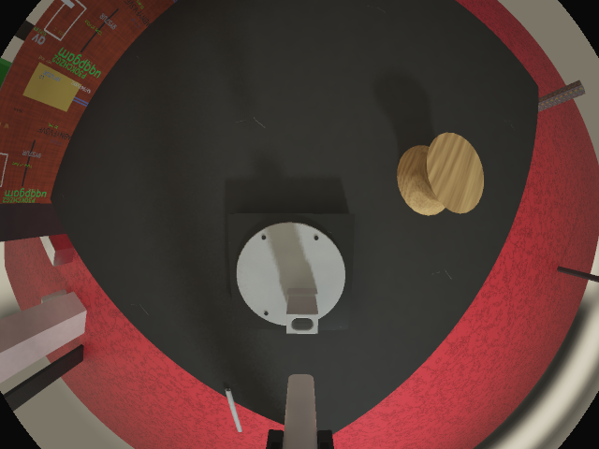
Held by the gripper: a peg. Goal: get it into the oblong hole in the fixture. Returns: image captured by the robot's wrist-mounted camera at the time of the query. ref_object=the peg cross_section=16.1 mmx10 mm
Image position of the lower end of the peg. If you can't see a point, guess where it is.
[301, 378]

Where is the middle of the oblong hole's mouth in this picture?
[302, 324]

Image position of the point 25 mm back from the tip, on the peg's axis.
[300, 407]

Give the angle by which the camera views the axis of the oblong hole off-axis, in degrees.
30

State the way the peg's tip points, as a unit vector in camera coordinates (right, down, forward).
[0.01, -0.06, 1.00]

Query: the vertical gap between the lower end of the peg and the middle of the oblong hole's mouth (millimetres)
41.9

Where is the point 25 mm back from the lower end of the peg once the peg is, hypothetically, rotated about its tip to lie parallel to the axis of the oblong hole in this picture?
[300, 407]

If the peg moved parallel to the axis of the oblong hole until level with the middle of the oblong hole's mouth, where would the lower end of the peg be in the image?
[301, 343]

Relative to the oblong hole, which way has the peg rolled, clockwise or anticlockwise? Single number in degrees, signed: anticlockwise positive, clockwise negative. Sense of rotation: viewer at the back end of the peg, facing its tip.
0

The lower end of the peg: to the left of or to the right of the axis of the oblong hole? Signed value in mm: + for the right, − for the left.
-0.5

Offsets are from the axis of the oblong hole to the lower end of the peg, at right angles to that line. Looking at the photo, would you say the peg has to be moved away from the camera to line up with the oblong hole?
No

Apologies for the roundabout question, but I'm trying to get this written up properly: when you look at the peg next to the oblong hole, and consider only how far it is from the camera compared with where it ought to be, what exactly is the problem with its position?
It's too far from the camera

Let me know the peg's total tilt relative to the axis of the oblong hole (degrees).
0
